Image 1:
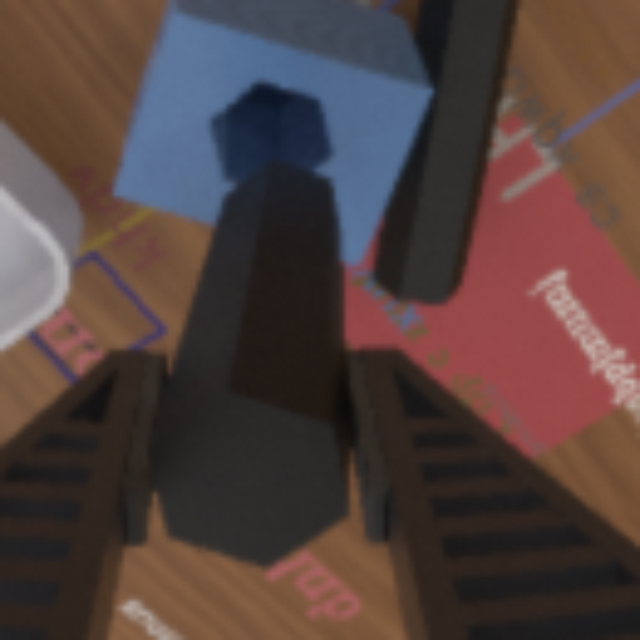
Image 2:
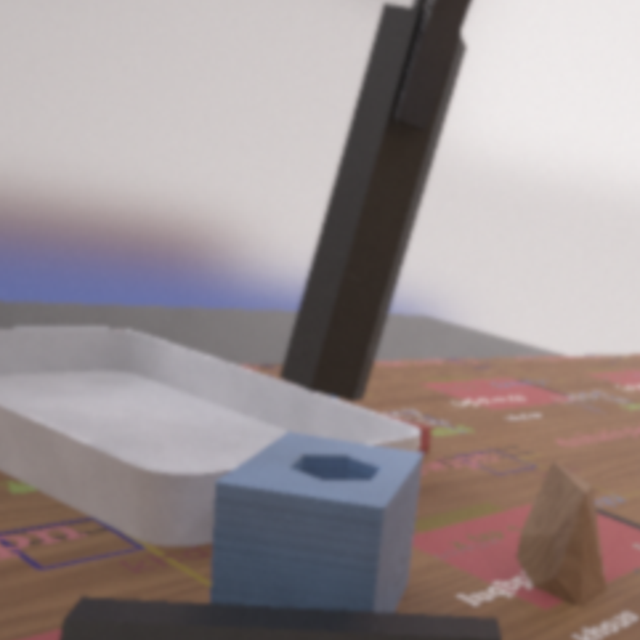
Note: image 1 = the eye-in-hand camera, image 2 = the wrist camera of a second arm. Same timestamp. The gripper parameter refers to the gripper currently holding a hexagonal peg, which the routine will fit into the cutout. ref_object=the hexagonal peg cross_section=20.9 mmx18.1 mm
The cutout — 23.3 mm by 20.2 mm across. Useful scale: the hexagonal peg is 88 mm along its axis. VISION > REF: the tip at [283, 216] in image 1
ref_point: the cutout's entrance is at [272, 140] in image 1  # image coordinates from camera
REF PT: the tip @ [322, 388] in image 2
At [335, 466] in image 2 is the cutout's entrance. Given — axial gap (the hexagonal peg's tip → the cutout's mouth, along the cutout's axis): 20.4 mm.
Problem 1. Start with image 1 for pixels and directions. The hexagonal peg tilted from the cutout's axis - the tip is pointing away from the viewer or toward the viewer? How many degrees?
Away, 11 degrees

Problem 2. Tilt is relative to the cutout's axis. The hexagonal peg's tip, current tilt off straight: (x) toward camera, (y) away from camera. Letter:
y

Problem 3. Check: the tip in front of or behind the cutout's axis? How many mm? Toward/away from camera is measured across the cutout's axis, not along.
Behind, 4.9 mm

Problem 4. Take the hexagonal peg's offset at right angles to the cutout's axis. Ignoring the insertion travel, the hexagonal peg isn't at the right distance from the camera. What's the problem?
It's too far from the camera.

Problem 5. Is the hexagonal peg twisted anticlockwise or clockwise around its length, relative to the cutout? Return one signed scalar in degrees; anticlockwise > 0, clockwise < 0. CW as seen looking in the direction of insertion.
-1

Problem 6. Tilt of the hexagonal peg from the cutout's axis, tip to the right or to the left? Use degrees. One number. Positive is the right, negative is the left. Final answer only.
+3

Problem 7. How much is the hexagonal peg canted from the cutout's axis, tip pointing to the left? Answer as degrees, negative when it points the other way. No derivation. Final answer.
-3
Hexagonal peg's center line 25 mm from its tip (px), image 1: [277, 267]
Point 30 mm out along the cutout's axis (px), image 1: [276, 218]
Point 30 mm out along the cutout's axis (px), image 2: [346, 351]
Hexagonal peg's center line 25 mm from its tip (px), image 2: [350, 290]
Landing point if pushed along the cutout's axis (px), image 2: [316, 467]
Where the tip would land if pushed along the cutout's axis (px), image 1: [280, 164]
